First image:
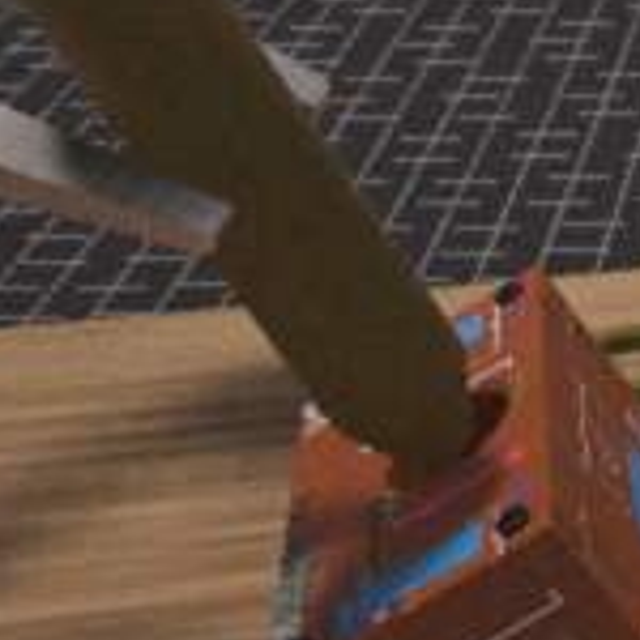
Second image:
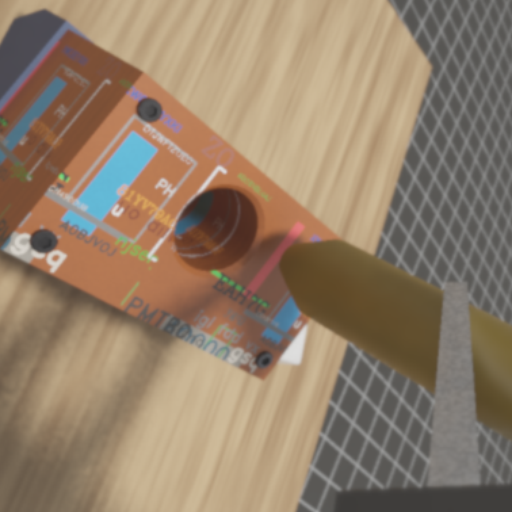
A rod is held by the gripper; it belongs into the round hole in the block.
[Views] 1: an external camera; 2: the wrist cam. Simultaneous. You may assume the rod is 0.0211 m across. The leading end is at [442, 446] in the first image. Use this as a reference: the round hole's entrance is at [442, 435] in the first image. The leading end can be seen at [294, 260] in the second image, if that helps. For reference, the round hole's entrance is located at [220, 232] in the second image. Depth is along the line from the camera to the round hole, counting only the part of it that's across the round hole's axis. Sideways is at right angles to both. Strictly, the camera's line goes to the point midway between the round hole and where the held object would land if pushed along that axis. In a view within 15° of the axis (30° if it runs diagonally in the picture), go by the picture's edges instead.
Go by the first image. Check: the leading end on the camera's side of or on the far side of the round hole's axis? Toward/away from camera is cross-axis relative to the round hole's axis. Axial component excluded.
Camera's side
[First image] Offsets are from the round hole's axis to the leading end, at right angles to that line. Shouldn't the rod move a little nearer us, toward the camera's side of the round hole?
No
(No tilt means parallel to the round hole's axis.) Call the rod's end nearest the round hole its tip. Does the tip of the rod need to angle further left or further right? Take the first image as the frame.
Further right
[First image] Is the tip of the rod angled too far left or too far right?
Too far left
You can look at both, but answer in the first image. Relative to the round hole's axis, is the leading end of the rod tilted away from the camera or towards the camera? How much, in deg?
Away, 6°
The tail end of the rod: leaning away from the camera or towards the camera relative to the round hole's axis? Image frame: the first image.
Towards
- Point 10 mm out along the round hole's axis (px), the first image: [404, 388]
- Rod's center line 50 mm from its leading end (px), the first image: [259, 187]
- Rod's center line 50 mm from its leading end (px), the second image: [437, 340]
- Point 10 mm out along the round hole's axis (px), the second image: [240, 247]
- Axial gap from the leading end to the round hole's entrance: 7.0 mm
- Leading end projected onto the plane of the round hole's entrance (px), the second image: [279, 250]
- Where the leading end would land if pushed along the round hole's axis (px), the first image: [470, 480]
